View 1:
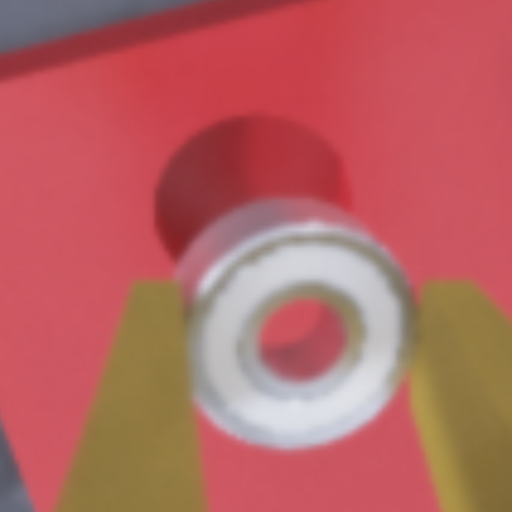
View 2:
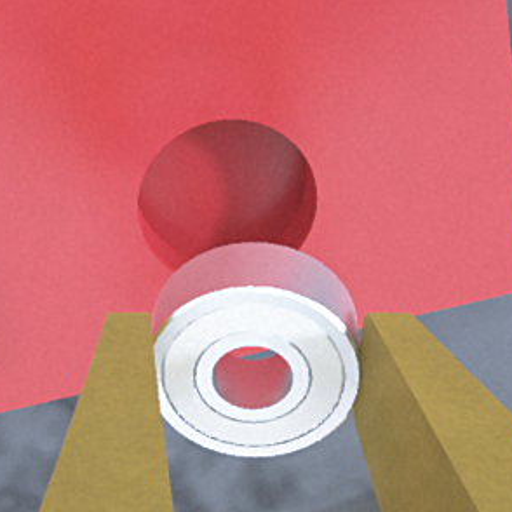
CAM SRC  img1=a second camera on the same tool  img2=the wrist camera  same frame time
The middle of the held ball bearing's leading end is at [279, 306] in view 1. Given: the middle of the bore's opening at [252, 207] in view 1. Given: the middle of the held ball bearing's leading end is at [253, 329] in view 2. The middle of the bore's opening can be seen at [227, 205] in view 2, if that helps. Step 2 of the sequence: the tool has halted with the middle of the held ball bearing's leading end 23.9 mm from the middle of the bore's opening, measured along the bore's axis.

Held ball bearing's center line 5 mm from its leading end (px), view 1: [295, 330]
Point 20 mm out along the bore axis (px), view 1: [274, 308]
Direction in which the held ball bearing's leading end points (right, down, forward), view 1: [-0.12, -0.36, 0.92]
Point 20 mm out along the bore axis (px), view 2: [249, 286]
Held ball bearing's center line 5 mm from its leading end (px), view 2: [252, 361]
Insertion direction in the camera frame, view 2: [0.00, -0.47, 0.88]
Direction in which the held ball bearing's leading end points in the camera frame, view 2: [0.12, -0.57, 0.81]
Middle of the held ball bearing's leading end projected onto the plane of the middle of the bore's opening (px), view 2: [226, 226]
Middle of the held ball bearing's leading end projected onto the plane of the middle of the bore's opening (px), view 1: [253, 184]
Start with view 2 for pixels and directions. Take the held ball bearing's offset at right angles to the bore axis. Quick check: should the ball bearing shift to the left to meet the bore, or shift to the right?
It should shift to the right.
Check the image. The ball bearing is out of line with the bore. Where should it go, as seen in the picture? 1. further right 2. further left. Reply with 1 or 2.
1
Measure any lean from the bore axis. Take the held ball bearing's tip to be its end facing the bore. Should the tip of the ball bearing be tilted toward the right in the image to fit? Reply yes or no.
no
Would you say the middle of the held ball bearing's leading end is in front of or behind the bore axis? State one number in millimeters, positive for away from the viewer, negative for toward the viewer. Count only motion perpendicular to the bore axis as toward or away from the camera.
2
